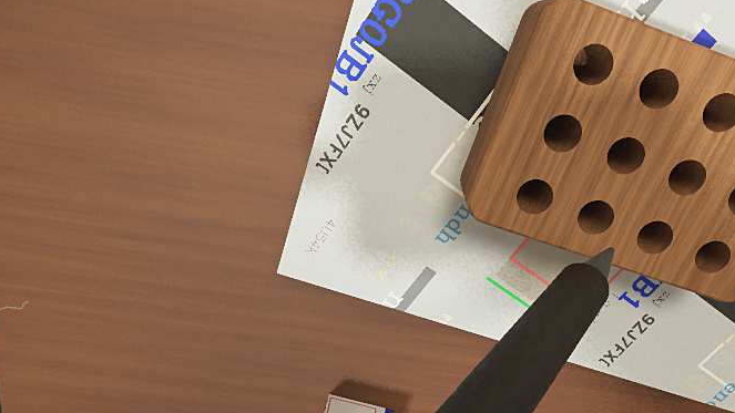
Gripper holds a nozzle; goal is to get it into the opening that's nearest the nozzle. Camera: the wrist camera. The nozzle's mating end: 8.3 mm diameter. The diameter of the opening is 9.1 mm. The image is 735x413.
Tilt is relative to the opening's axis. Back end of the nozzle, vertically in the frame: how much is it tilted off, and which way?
2°, down
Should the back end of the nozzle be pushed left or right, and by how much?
Right, 34°
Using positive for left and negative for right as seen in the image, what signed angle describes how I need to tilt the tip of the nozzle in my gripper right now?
34°
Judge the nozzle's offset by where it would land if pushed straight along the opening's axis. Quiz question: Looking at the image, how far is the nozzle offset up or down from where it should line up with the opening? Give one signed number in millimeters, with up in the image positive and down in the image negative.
-5.5 mm
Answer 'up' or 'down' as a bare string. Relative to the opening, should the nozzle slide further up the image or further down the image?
up
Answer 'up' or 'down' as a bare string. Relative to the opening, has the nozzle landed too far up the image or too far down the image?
down
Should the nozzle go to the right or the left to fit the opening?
It should go to the left.
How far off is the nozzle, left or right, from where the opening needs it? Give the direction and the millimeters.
1.7 mm right
